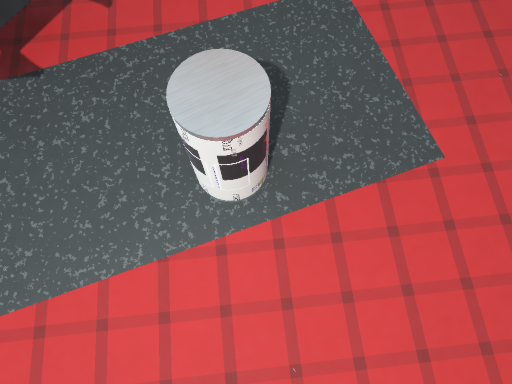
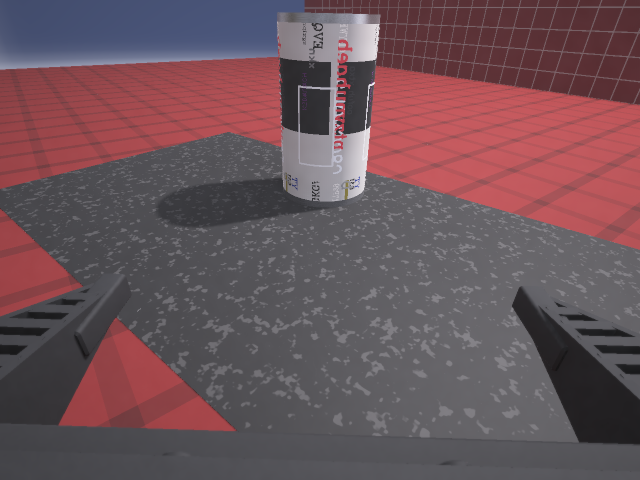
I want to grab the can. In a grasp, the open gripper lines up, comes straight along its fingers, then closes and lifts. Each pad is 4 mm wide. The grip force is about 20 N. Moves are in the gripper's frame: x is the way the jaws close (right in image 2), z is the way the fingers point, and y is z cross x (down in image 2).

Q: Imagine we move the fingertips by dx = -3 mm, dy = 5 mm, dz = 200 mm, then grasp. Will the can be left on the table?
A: No.

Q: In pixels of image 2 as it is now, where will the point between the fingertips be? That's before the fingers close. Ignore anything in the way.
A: [322, 120]

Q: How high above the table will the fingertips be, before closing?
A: 56 mm
